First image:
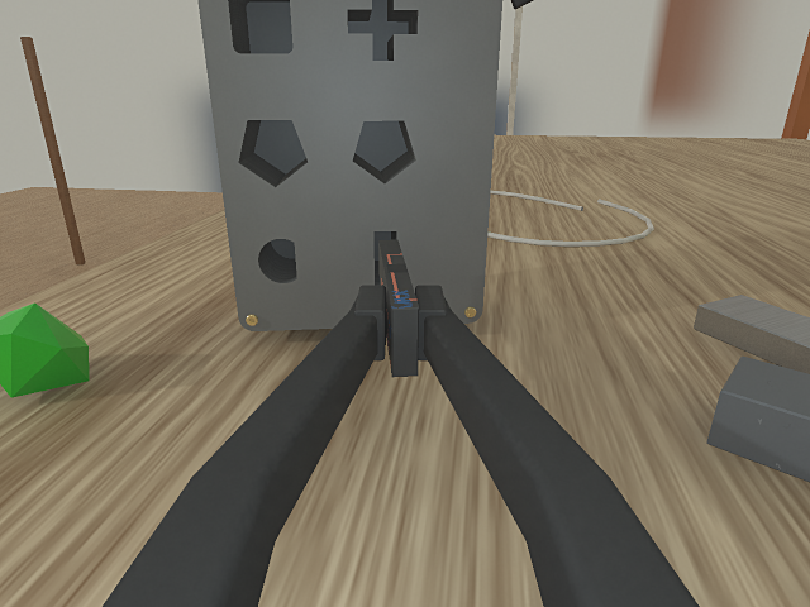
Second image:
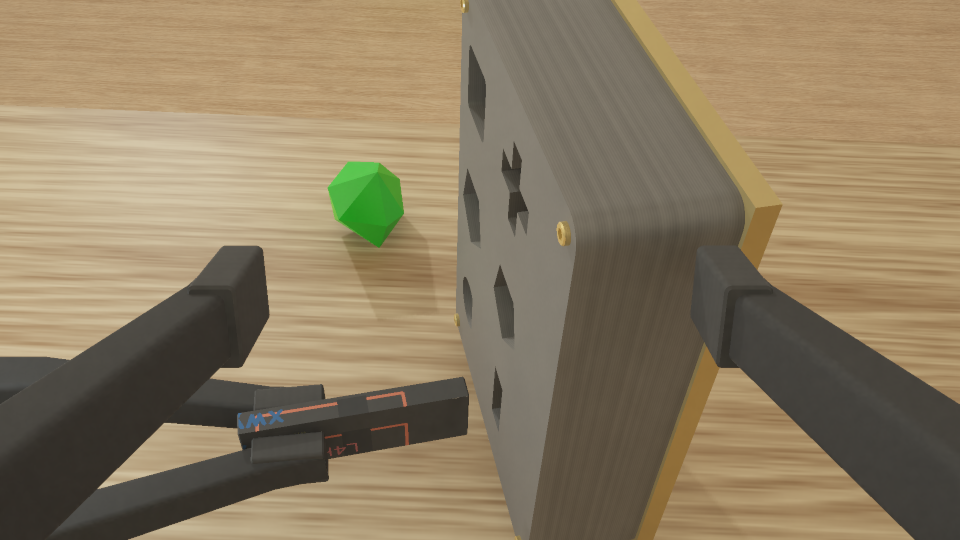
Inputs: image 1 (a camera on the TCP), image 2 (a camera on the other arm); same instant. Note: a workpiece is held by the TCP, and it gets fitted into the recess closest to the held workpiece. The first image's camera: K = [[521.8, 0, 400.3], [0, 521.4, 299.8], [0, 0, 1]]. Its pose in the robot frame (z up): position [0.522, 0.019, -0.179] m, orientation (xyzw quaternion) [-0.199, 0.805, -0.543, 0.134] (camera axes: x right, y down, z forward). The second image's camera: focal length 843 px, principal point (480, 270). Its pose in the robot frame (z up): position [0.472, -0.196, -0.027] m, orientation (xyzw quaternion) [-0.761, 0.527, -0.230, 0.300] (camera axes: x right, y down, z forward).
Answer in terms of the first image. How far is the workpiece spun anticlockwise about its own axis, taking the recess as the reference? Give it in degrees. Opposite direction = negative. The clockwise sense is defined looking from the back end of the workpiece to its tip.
0.0
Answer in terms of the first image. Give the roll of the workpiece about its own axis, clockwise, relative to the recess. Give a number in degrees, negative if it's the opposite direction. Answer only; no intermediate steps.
0.0
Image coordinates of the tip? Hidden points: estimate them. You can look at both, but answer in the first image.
(388, 265)
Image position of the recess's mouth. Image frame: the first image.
(385, 258)
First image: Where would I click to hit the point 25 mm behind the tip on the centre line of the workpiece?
(393, 288)
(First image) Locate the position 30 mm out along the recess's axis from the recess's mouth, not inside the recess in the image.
(390, 284)
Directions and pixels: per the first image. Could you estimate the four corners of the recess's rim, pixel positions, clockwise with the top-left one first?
(373, 231), (396, 231), (396, 284), (374, 285)
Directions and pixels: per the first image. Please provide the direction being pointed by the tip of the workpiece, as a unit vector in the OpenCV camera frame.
[-0.09, -0.37, 0.92]
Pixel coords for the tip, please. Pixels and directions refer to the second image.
(466, 406)
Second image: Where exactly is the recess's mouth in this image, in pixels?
(496, 399)
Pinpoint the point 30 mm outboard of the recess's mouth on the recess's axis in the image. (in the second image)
(400, 416)
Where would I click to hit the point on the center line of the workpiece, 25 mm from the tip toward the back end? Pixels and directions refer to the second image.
(384, 419)
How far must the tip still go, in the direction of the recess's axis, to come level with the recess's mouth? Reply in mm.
9.9 mm
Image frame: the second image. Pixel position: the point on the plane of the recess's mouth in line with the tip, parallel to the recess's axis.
(497, 400)
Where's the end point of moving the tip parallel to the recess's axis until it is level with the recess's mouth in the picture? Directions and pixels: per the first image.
(386, 258)
